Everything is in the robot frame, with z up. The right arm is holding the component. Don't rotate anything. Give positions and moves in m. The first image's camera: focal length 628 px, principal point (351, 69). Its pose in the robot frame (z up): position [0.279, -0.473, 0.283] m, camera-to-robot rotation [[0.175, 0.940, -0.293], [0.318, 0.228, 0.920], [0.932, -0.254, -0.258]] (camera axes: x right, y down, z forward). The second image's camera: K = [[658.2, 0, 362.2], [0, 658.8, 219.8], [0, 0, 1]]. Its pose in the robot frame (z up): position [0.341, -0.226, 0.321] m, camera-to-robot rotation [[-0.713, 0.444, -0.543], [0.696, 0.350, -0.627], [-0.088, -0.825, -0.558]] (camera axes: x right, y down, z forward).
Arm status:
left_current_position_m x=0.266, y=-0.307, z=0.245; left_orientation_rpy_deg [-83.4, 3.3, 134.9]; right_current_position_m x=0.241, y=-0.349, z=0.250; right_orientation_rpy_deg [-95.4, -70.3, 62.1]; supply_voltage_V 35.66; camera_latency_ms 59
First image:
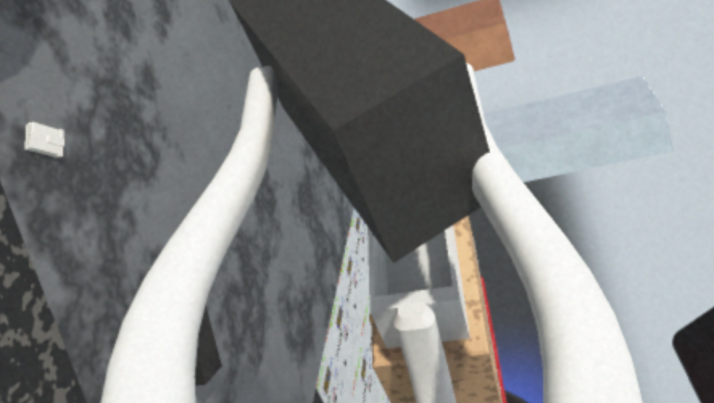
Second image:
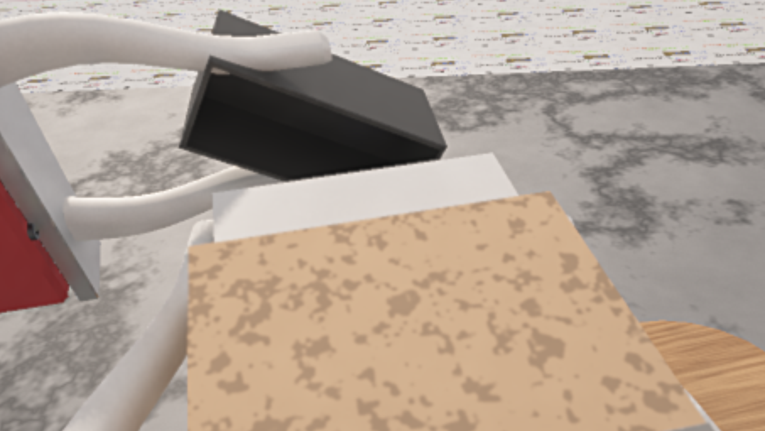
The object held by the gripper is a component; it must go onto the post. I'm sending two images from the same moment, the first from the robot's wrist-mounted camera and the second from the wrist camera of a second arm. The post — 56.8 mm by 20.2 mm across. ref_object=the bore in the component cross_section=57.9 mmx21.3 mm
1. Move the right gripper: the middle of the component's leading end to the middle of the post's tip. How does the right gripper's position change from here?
x=0.011, y=0.026, z=-0.002
